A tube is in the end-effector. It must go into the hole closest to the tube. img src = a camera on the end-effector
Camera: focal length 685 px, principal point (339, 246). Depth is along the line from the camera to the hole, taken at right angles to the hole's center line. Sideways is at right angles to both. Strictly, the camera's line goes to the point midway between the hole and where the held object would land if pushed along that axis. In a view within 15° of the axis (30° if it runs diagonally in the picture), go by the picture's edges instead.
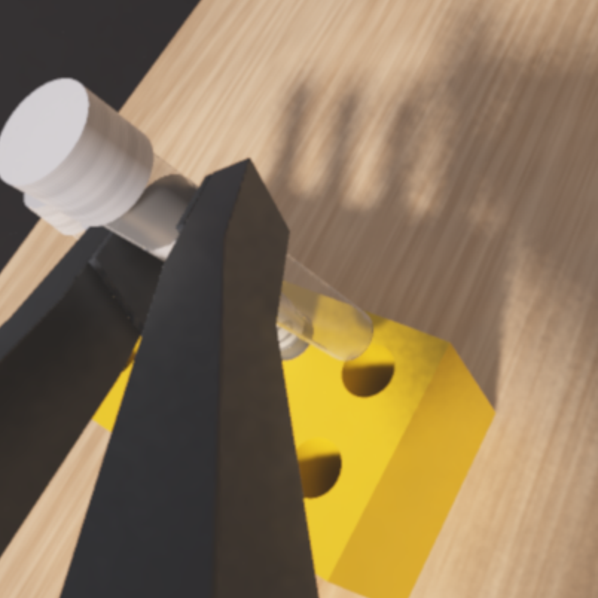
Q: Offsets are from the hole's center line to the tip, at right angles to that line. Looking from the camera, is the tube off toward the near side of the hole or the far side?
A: Far side
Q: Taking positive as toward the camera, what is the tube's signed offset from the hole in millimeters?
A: -4.3 mm
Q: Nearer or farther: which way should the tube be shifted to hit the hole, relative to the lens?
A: Nearer
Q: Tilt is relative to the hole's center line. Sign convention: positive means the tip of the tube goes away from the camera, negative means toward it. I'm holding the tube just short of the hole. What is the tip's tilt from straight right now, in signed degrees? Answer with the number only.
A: 6
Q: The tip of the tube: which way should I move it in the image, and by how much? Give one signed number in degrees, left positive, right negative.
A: 8°
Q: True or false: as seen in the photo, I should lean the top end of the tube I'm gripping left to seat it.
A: False
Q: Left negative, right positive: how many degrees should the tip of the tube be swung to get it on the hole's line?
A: -8°
